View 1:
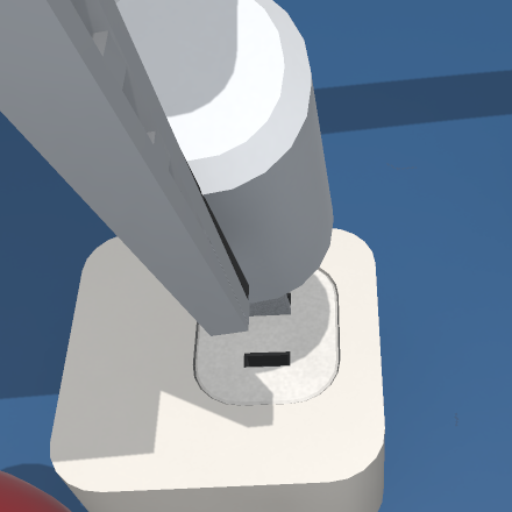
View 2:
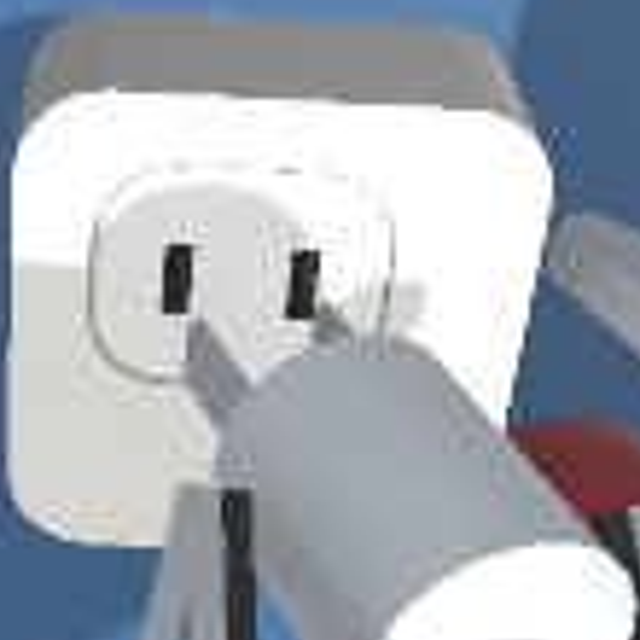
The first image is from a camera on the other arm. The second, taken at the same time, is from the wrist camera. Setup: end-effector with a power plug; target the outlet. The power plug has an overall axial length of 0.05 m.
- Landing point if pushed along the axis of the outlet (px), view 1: (280, 331)

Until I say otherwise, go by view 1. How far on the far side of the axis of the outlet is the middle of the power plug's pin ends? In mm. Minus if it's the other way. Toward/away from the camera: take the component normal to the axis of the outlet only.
-1
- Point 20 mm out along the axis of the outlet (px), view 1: (251, 248)

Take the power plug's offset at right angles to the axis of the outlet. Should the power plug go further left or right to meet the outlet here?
left

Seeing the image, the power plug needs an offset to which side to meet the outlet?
The left
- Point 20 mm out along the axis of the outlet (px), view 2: (248, 383)

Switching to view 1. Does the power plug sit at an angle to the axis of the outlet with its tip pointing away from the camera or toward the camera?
Away

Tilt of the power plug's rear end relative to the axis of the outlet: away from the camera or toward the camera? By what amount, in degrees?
19 degrees toward
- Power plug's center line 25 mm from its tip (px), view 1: (238, 197)
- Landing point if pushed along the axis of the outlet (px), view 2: (248, 264)
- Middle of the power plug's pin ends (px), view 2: (255, 338)
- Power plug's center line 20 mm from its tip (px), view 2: (343, 456)
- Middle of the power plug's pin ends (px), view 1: (269, 272)
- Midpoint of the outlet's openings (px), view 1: (268, 328)

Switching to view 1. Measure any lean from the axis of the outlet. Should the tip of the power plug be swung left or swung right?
It should be swung left.

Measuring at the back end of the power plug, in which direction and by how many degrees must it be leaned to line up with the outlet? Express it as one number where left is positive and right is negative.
-5°
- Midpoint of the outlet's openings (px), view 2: (240, 282)

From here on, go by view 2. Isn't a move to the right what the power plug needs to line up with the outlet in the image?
No

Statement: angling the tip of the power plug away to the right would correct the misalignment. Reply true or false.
true
